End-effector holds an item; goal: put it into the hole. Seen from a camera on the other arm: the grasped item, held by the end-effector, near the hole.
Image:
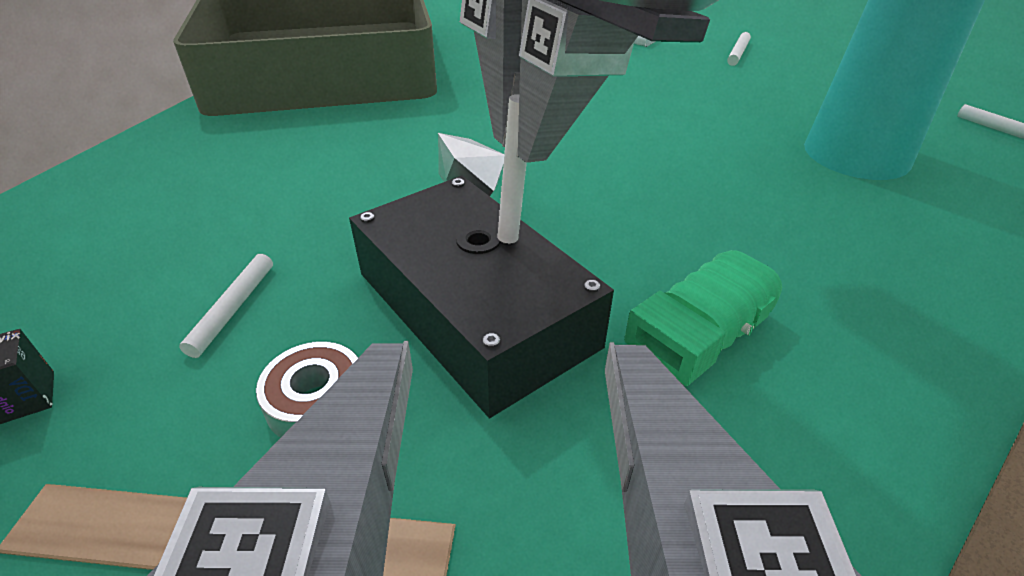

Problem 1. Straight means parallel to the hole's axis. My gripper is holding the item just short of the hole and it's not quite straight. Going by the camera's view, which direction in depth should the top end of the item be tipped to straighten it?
Toward the camera
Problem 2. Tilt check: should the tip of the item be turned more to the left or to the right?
right
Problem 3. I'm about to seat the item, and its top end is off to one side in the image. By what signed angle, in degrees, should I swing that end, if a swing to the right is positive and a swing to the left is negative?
-5°
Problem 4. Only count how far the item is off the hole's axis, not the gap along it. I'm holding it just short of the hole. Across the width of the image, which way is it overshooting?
To the right.
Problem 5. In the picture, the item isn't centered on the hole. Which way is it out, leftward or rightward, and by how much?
Rightward, 11.3 mm
